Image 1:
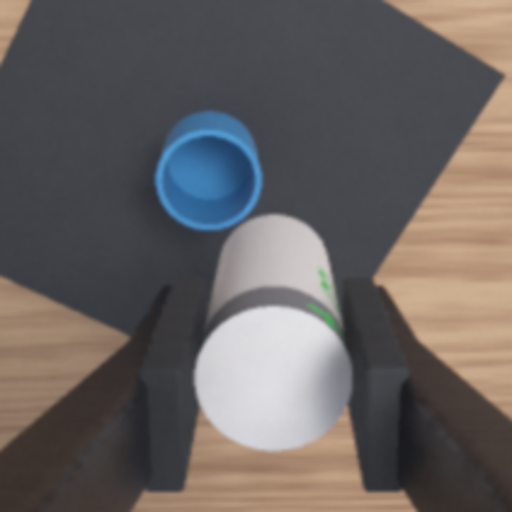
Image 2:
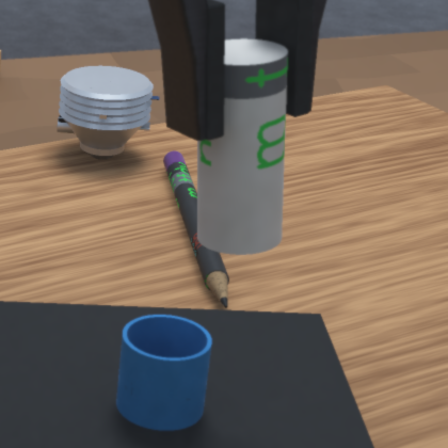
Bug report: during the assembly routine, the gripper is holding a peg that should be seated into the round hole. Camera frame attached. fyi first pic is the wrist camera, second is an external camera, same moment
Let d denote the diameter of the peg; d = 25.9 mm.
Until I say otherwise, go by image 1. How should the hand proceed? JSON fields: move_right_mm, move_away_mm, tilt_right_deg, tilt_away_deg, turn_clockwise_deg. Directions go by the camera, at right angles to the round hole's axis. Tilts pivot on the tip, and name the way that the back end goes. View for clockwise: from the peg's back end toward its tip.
{"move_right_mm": -14.7, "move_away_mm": -11.8, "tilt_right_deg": 4, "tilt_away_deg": 5, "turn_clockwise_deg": 0}
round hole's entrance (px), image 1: [209, 180]
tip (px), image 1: [273, 267]
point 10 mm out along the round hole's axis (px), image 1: [208, 191]
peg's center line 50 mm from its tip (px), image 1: [273, 356]
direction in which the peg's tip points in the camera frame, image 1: [0.00, -0.24, 0.97]
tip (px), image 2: [239, 236]
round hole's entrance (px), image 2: [167, 336]
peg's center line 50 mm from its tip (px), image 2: [241, 82]
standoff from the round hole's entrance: 37.8 mm
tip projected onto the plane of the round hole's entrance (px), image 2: [225, 341]
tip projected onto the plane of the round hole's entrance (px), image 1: [264, 216]
